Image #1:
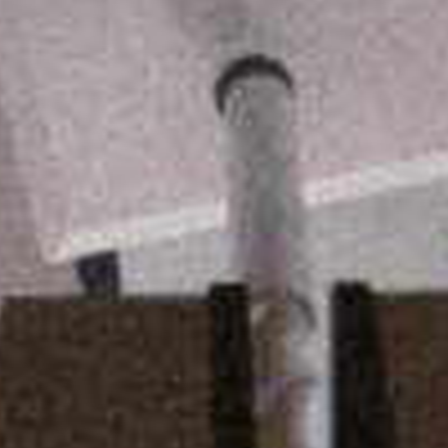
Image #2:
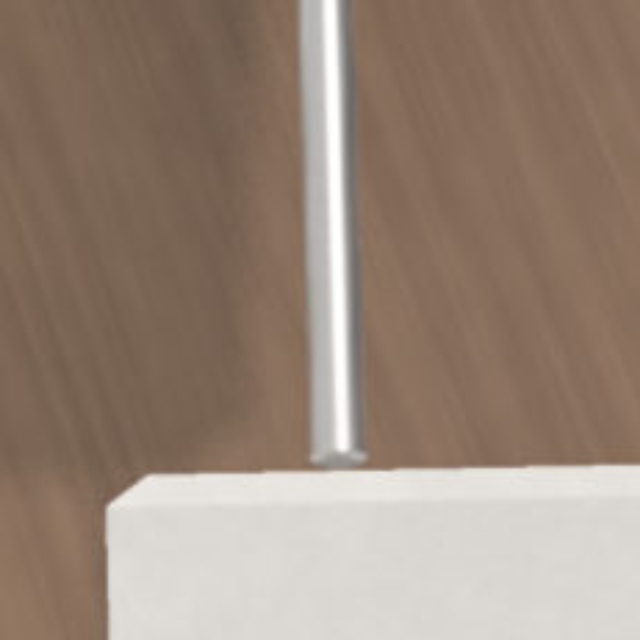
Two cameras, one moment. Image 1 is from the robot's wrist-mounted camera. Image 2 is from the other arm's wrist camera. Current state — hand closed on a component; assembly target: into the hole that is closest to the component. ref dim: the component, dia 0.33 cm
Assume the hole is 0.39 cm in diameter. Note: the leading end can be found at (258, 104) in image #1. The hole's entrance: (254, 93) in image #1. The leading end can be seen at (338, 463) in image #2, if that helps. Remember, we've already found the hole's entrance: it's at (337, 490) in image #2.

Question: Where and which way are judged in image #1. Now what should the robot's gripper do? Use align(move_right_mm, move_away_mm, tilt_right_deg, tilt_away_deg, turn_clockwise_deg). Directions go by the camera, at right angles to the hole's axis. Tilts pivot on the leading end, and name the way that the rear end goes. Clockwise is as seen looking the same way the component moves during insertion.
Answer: align(-0.1, -0.1, 0, 0, 0)
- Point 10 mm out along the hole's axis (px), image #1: (260, 165)
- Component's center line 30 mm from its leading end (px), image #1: (278, 356)
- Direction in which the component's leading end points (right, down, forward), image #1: [0.00, -0.37, 0.93]
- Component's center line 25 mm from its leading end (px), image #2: (326, 16)
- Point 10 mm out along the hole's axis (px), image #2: (332, 311)
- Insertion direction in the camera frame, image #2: [0.03, 1.00, -0.03]
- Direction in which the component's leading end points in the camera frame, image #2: [0.03, 1.00, -0.02]
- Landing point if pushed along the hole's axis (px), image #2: (339, 490)
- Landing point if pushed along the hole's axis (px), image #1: (257, 94)
